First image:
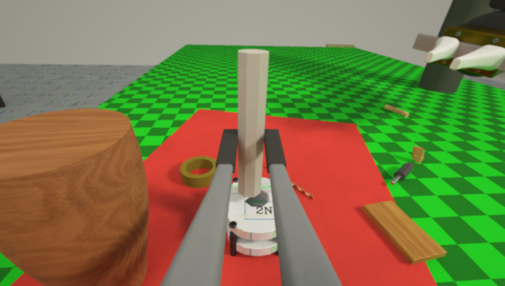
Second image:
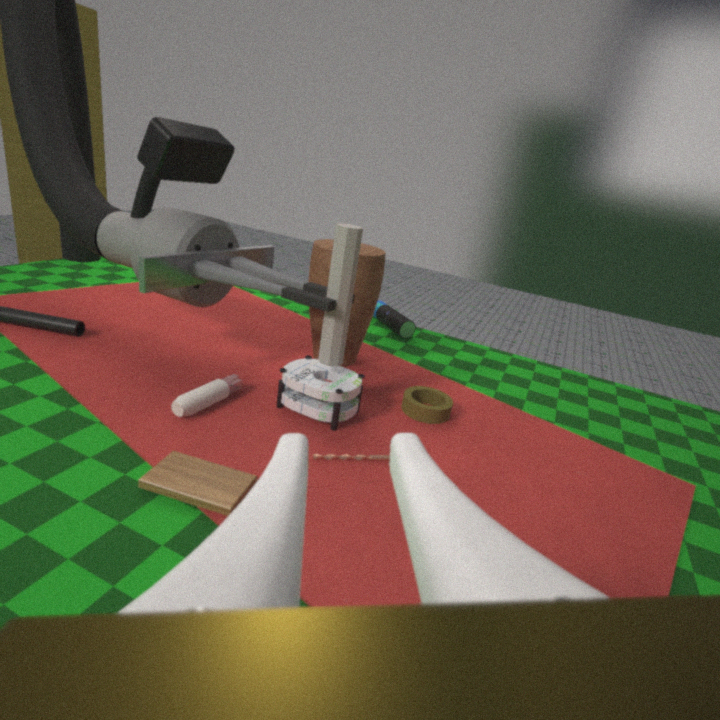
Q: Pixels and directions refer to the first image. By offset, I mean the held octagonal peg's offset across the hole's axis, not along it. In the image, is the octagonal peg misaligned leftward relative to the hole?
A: Yes
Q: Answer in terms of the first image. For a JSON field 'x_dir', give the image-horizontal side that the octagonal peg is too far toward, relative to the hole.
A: left
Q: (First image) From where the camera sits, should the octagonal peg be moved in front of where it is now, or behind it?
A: behind
